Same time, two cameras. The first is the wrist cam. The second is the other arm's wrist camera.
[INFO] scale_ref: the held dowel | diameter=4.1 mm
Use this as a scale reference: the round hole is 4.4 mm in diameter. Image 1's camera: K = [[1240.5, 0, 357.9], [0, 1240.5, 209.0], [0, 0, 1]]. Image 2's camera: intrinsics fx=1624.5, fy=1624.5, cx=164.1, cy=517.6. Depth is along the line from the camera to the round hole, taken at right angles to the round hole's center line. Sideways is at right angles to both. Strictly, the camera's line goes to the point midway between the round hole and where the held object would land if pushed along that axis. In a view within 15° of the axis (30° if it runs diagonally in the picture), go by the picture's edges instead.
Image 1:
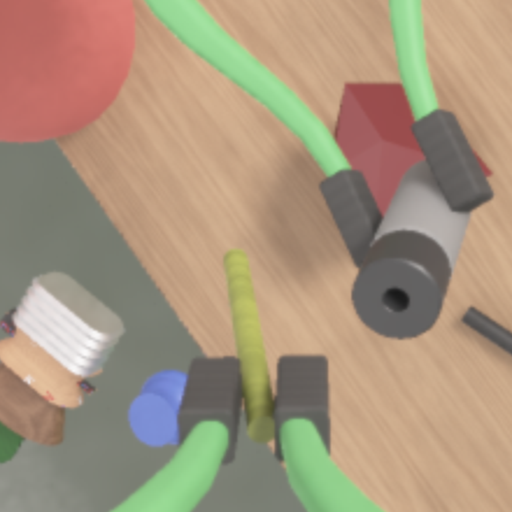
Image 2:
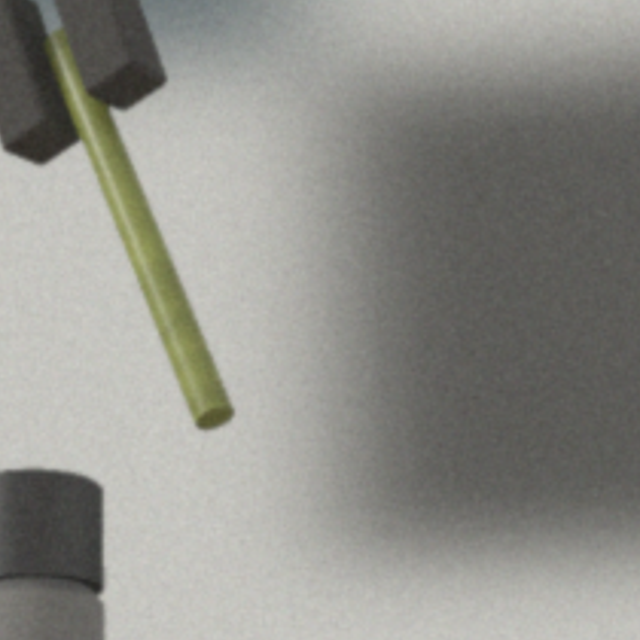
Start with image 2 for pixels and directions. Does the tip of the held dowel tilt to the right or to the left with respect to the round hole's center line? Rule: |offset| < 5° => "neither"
Right

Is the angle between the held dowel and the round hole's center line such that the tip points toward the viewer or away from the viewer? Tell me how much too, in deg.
12° toward

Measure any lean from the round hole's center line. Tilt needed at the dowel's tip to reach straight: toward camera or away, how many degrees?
Away, 12°

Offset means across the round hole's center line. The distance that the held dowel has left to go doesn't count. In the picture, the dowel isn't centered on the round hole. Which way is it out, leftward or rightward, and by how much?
Rightward, 18.4 mm

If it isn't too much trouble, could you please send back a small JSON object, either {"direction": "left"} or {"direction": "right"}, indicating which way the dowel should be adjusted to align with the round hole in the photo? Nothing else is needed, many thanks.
{"direction": "left"}

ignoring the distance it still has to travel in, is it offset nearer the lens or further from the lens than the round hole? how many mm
nearer the lens, 20.0 mm

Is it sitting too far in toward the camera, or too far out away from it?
Too far in toward the camera

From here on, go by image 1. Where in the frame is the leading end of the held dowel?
(235,259)

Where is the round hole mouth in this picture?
(395,300)

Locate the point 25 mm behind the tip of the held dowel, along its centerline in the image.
(247,332)

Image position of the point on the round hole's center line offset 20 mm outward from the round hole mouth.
(371,363)

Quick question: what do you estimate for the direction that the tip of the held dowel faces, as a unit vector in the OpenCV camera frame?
[-0.16, -0.39, 0.91]

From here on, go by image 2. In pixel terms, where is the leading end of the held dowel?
(214,418)

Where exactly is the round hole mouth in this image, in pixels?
(34,487)

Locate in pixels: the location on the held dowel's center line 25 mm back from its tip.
(134,220)

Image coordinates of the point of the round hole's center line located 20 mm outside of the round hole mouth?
(35,314)

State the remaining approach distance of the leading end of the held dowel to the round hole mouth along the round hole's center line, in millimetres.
0.8 mm

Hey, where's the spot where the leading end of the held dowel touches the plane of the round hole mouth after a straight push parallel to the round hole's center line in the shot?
(215,426)

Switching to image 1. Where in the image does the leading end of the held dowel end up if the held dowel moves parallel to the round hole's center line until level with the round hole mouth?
(237,257)
